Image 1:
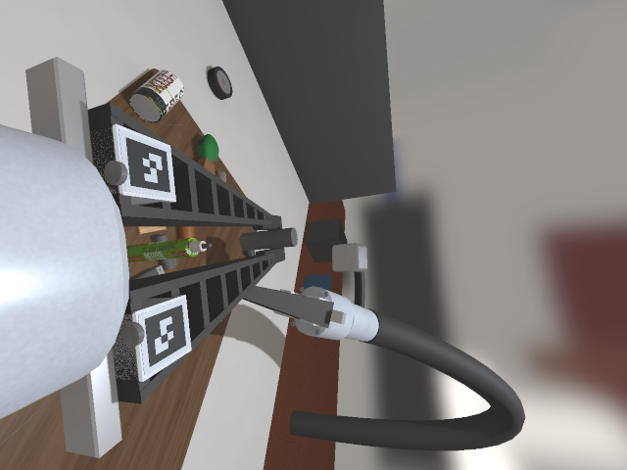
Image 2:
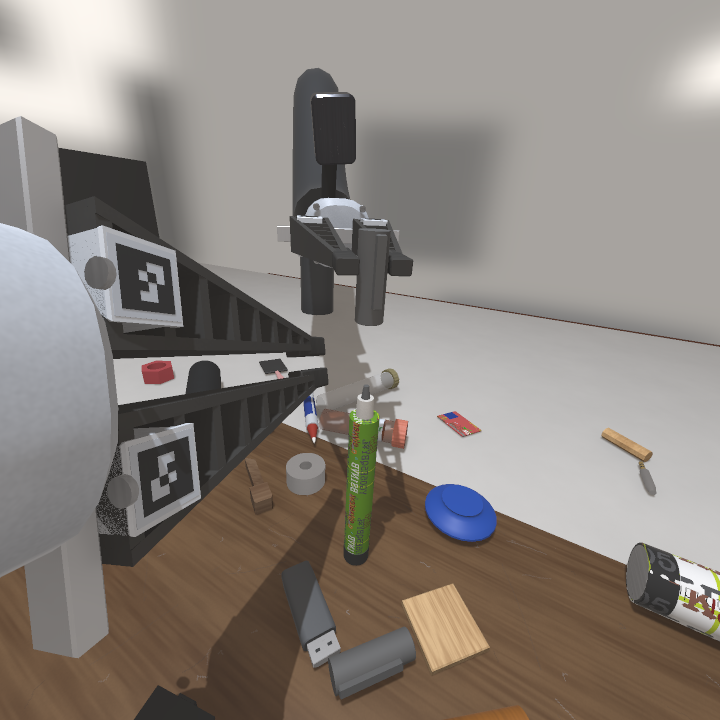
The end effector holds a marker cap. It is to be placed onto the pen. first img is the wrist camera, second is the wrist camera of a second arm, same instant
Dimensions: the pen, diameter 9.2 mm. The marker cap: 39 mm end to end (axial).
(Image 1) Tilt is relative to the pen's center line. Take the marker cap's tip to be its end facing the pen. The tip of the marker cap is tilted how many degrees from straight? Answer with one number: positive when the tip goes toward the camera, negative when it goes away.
+2.5°
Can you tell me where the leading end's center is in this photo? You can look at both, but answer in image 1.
(244, 241)
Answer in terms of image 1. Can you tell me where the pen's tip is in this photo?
(210, 245)
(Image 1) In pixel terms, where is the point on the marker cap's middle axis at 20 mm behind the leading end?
(268, 239)
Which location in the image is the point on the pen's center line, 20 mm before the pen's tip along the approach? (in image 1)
(231, 243)
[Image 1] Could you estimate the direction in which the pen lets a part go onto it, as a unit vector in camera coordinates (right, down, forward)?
[-0.94, 0.10, 0.32]
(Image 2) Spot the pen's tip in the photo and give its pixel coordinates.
(366, 385)
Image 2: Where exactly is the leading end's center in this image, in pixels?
(368, 321)
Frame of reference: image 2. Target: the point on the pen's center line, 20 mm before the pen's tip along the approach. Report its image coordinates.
(368, 348)
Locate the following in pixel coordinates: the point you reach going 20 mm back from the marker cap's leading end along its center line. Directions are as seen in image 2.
(371, 277)
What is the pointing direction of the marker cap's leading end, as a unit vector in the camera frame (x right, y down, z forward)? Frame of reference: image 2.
[-0.05, 0.90, 0.43]
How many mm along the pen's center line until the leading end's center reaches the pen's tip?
32.3 mm
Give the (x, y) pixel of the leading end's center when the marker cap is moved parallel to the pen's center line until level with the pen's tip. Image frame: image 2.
(365, 383)
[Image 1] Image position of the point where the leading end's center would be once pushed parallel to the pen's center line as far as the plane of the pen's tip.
(208, 245)
